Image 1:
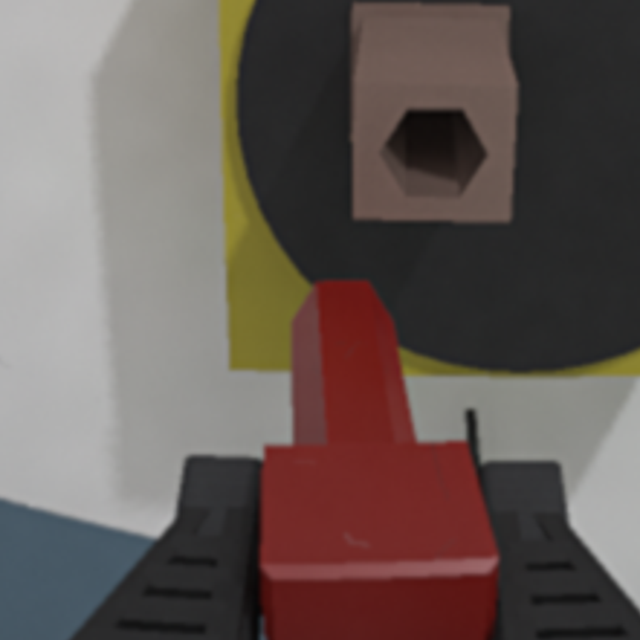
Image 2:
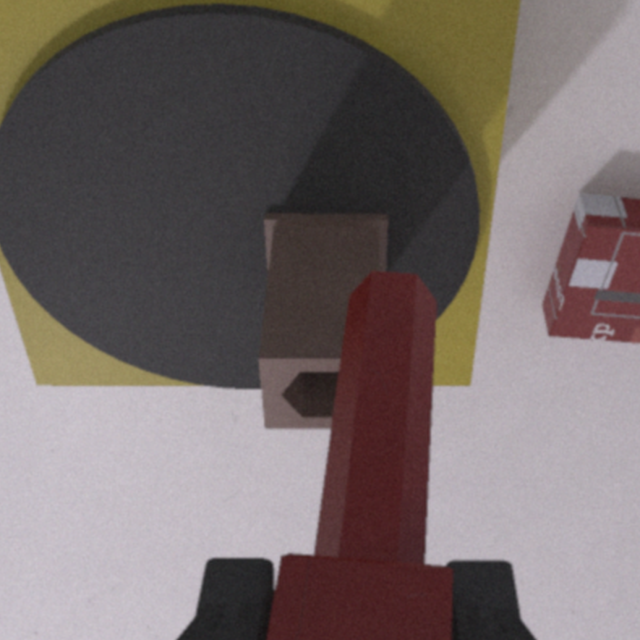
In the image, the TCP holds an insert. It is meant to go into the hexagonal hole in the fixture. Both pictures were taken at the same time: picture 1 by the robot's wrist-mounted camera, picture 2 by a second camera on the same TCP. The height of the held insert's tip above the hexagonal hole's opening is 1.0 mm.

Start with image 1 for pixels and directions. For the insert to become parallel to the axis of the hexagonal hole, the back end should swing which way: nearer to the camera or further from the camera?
Further

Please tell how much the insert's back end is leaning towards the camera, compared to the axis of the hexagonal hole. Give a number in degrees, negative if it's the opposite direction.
4

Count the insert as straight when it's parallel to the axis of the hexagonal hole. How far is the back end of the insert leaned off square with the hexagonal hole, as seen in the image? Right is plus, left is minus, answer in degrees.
5°

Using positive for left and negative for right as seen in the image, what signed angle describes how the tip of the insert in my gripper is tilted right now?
5°

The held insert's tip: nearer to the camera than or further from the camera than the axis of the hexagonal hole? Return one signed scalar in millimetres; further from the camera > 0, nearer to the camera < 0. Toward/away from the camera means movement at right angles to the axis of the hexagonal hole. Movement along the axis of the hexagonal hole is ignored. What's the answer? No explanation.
29

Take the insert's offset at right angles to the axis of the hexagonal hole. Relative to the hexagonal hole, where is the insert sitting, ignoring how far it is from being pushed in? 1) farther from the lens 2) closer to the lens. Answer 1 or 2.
1

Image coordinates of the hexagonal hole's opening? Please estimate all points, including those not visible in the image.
(434,153)

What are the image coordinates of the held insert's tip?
(341,322)

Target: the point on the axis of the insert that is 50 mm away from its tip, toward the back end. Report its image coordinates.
(360,493)

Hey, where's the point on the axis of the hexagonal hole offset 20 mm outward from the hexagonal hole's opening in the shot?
(437,205)

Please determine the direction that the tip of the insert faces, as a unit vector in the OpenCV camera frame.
[-0.10, -0.20, 0.98]

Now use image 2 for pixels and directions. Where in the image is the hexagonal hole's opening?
(321,395)

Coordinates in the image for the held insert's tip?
(393,298)

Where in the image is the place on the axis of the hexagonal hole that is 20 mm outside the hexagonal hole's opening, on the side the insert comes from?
(317,478)

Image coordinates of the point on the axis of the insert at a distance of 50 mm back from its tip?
(369,554)

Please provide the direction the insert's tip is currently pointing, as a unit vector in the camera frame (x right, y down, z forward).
[0.07, -0.68, 0.73]

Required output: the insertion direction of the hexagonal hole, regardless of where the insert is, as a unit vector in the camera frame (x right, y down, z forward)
[-0.02, -0.63, 0.77]

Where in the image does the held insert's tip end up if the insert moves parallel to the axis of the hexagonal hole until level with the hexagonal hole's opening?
(392,295)

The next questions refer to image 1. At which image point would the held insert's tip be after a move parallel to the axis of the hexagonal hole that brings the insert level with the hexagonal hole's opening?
(342,319)
